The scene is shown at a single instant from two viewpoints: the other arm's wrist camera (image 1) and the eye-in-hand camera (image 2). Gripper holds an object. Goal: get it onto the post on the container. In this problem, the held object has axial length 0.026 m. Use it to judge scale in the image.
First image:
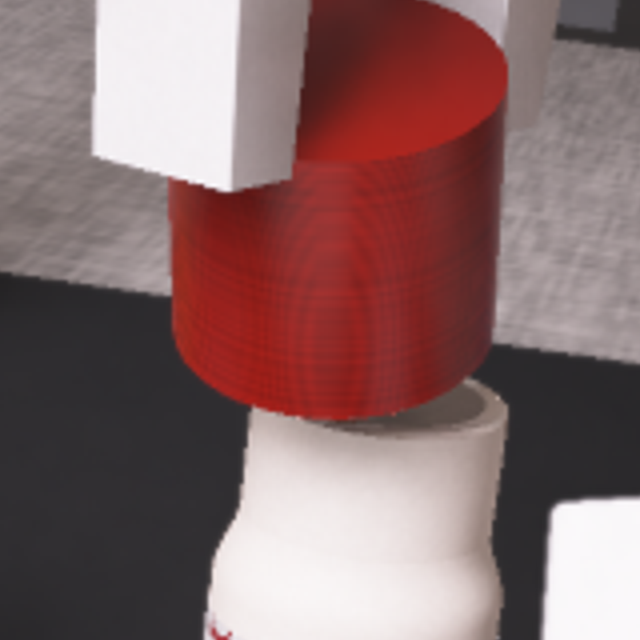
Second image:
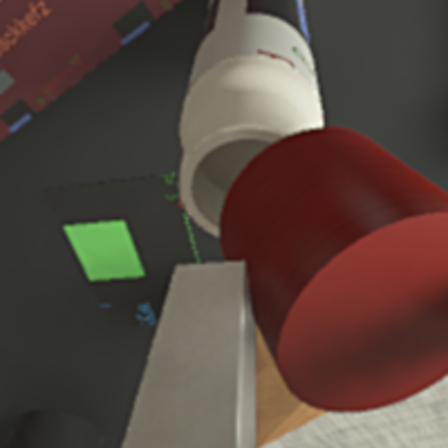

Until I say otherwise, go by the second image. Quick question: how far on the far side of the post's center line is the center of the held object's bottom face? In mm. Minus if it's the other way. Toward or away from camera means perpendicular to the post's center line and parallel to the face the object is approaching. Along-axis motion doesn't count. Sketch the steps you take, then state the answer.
The second image: leading end at [308, 217], post at [248, 191]
The first image: leading end at [333, 324], post at [381, 392]
Let g be the gap along the axis, d the offset away from the second image's camera, and s the offset to the right in the second image
s ≈ 9.3 mm
In the second image it looks 3.7 mm out along the axis: 0.57 g + 0.82 d - 0.08 s = 3.7
In the first image it looks 5.4 mm out along the axis: 0.96 g + 0.17 d - 0.24 s = 5.4
Solving: g = 8.0 mm, d = -0.1 mm
So: -0.1
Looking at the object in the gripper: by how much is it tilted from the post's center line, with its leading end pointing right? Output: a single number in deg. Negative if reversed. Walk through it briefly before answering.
Leading end at [308, 217]
20 mm back along its center line: [373, 296]
If it were straight, that would be at [318, 318]
The difference has a component of 54.5 px right
At about 8.38 px/mm, that's 54.5 / 8.38 = 6.5 mm
Its rear end leans asin(6.5 / 20) = 19° that way, so its leading end points left
So: -19
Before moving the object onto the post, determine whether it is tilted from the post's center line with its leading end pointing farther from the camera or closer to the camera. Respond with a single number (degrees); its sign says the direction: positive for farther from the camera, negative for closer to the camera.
7
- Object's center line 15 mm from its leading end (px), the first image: [334, 180]
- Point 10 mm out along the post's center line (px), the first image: [395, 288]
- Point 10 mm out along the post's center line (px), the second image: [247, 229]
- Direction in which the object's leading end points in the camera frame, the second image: [-0.26, -0.56, 0.79]
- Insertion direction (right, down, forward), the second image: [0.06, -0.69, 0.72]
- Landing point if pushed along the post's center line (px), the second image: [305, 187]
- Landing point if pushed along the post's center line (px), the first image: [322, 411]
